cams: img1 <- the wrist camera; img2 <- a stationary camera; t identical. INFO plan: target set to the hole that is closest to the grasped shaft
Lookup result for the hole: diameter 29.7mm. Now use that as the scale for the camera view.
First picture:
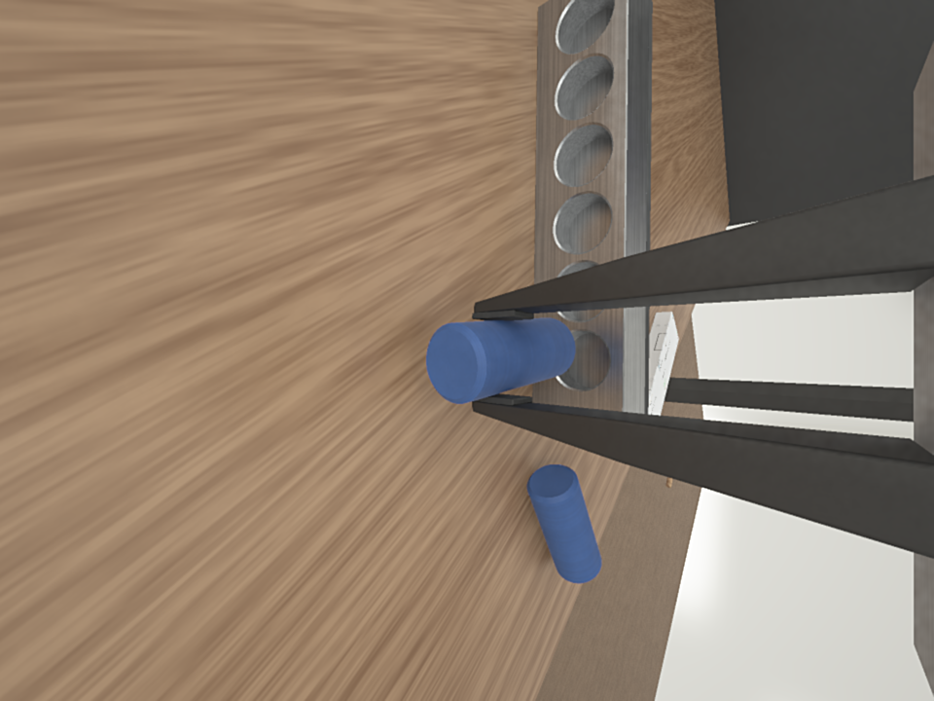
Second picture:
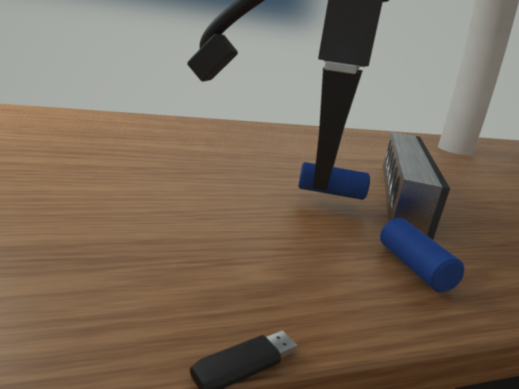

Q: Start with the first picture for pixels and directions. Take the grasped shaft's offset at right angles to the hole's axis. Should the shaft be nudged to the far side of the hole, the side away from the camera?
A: No
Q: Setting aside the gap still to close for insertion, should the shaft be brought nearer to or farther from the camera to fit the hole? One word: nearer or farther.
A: nearer
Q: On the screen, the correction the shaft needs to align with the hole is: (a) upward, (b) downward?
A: (b) downward
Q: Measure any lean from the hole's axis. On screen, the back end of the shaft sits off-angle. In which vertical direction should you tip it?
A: Up
